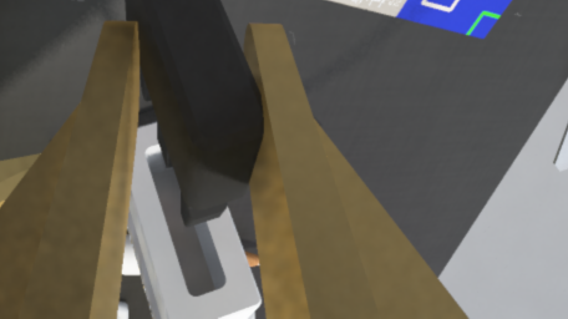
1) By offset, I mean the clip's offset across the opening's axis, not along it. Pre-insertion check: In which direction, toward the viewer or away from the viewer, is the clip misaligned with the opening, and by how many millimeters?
Away from the viewer, 4 mm
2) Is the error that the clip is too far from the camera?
Yes
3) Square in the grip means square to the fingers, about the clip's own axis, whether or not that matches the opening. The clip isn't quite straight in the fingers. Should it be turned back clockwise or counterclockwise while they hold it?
It should be turned back clockwise, 18.7 degrees.
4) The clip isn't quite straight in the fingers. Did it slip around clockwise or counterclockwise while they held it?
It slipped around counterclockwise, 18.7 degrees.
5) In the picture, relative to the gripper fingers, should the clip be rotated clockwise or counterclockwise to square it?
It should be rotated clockwise.
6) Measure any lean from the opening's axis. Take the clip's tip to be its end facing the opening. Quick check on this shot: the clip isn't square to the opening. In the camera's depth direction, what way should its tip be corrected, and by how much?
Away from the camera, 2.0°
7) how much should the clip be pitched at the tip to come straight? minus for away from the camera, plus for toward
-2.0°
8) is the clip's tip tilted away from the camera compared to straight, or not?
no
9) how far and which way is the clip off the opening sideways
2 mm left
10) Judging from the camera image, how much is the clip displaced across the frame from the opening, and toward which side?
2 mm toward the left
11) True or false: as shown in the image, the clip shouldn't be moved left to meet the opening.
True
